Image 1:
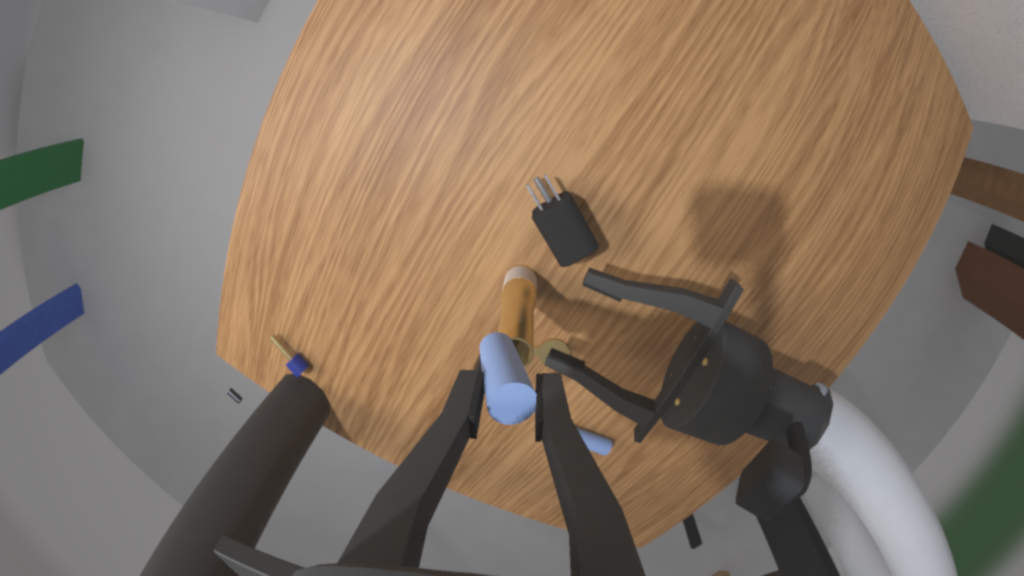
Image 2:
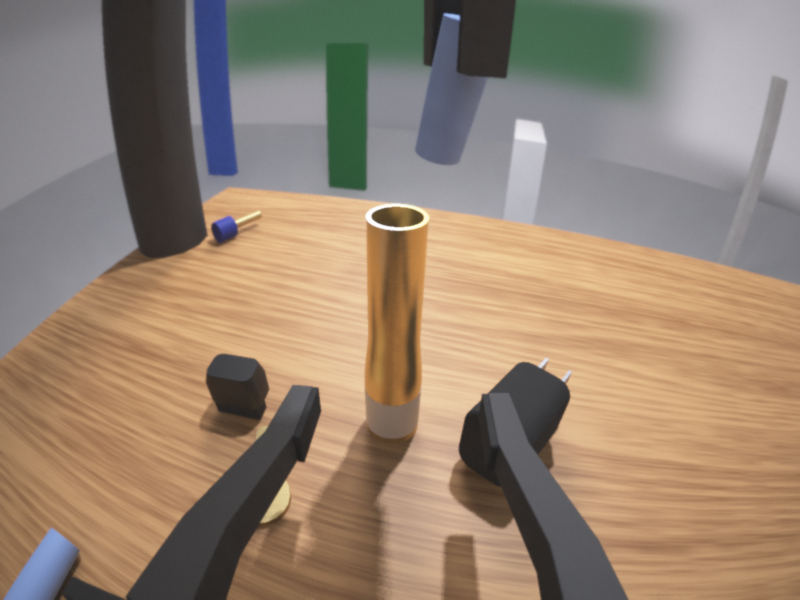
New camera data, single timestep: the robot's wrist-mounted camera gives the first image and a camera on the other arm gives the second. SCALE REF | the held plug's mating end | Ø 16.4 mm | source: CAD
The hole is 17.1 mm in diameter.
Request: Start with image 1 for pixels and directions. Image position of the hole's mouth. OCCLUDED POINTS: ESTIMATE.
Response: (514, 354)
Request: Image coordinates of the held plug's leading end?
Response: (496, 347)
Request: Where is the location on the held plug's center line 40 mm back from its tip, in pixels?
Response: (510, 397)
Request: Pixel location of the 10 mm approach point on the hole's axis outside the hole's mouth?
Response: (513, 365)
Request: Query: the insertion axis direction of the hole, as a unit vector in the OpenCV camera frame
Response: [0.04, -0.39, 0.92]
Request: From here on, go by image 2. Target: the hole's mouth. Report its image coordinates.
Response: (397, 216)
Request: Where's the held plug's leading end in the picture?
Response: (437, 154)
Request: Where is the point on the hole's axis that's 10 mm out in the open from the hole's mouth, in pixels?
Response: (398, 186)
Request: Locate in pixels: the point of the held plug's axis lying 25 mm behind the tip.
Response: (457, 82)
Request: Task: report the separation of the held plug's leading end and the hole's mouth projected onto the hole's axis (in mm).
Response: 18 mm
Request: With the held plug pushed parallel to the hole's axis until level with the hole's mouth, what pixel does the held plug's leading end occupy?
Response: (434, 204)
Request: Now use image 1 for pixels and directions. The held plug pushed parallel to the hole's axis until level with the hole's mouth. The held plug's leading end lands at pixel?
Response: (499, 328)
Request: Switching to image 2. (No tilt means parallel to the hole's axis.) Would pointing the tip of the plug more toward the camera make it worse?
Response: No
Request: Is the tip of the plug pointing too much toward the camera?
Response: No
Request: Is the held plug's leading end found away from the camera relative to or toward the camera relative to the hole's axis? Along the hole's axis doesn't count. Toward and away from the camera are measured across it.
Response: Away
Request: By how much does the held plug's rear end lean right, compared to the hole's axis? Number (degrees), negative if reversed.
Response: 9.5
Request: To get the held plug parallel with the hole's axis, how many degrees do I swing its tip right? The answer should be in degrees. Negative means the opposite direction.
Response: 9.5
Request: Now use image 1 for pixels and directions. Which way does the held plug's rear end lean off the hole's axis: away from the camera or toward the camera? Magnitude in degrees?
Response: Toward, 7.4 degrees
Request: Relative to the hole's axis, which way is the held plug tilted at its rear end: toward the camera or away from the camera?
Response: Toward
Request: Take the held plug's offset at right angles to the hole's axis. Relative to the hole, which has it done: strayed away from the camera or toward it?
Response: toward
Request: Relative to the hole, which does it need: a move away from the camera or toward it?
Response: away
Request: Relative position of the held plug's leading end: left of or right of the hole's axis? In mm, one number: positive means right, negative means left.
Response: -9
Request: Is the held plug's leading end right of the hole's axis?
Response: No
